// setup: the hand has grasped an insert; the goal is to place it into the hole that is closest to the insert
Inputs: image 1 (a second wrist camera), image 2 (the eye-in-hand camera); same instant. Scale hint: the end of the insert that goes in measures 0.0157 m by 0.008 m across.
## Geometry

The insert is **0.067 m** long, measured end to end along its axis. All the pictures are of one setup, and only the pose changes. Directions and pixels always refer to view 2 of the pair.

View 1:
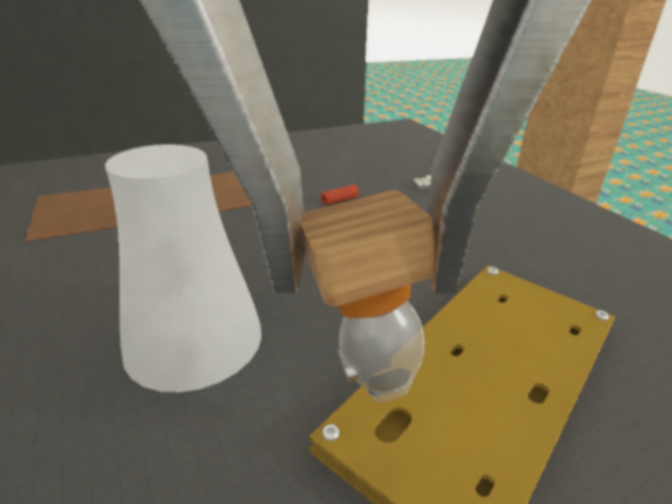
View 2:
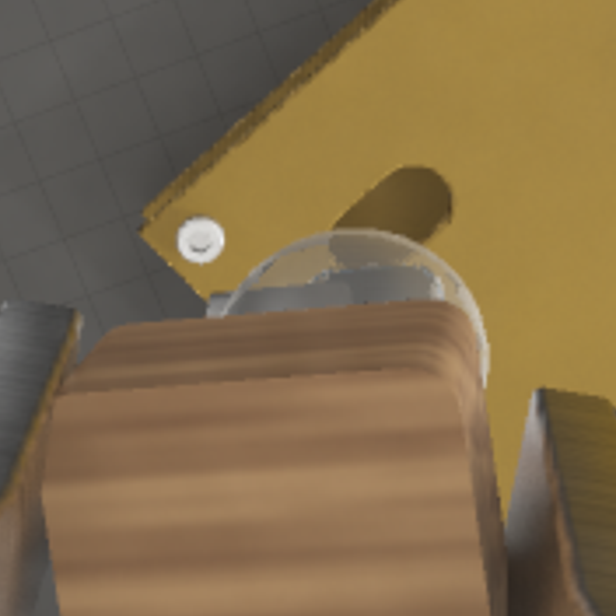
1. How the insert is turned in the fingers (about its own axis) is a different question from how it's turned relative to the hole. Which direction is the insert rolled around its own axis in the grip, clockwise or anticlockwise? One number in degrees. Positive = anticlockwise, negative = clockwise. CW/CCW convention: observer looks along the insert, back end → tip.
+18

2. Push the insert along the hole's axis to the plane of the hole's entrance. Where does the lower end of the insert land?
(369, 231)

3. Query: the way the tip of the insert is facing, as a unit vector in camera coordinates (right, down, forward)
[0.20, -0.09, 0.98]

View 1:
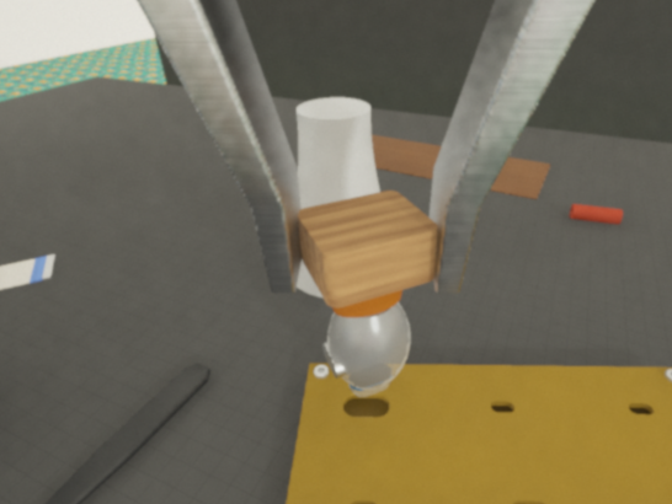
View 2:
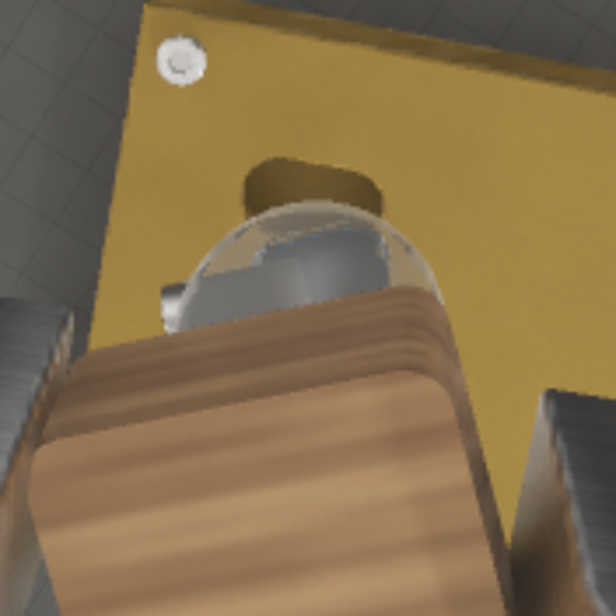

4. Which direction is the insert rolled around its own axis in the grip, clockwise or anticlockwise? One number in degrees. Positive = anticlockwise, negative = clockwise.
+23

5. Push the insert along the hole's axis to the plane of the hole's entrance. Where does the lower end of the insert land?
(325, 215)

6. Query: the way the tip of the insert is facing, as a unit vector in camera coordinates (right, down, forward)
[0.09, -0.17, 0.98]

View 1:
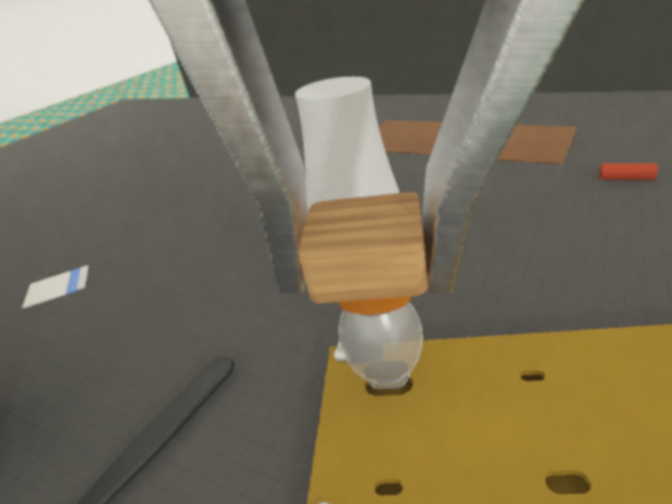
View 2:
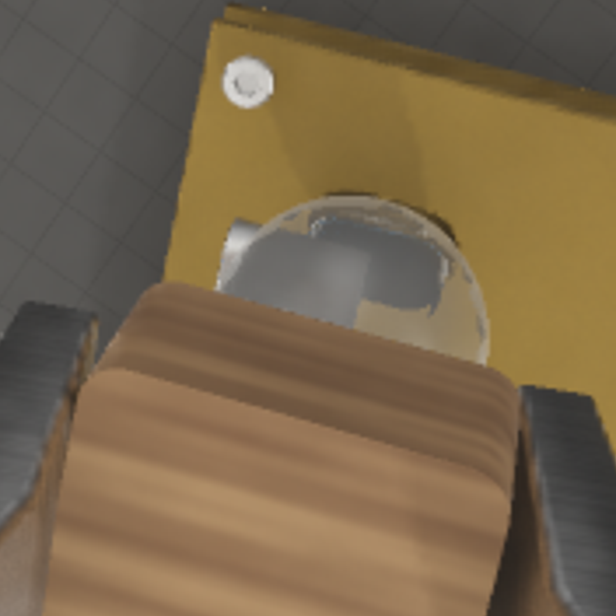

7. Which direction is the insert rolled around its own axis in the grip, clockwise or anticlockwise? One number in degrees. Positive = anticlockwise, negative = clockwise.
-3

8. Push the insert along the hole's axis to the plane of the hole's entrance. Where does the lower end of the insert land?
(381, 240)

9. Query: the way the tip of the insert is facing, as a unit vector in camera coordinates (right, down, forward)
[0.20, -0.19, 0.96]
